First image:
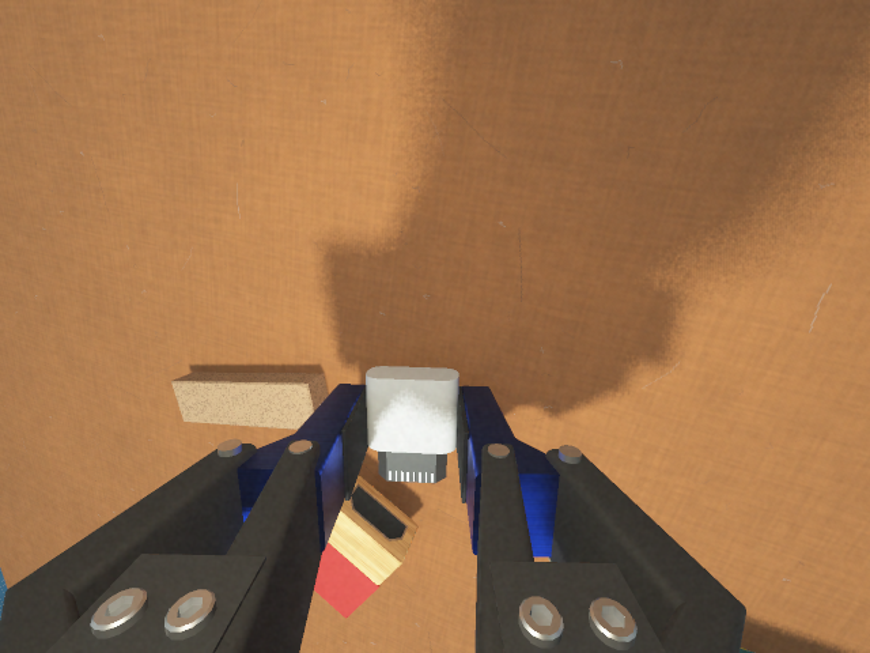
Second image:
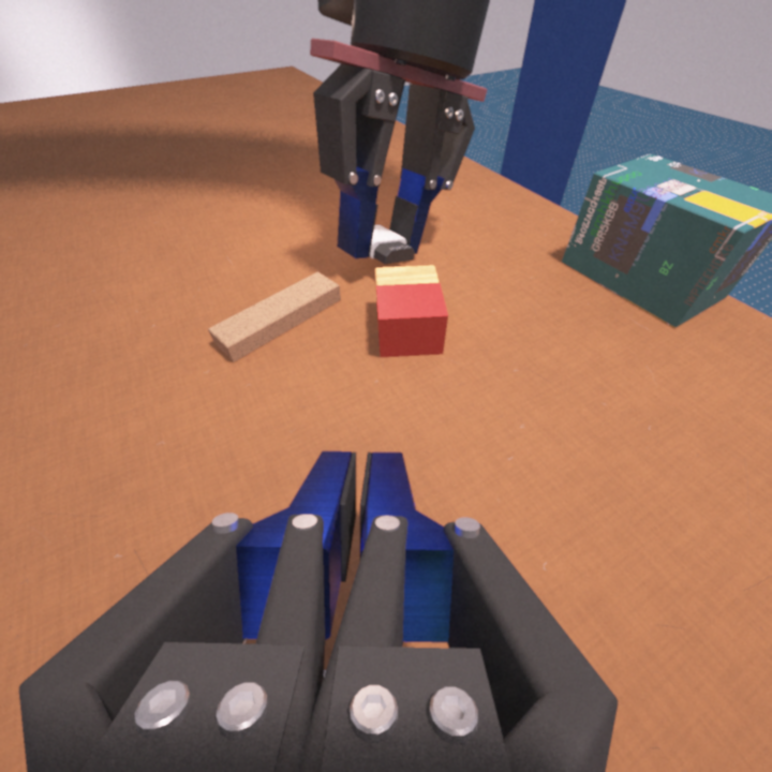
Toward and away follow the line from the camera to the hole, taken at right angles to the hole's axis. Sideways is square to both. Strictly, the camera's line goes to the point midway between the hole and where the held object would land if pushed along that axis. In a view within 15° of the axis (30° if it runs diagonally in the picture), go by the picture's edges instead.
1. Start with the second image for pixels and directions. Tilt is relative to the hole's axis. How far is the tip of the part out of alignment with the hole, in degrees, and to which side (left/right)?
35 degrees, right
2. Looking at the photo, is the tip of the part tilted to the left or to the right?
To the right.
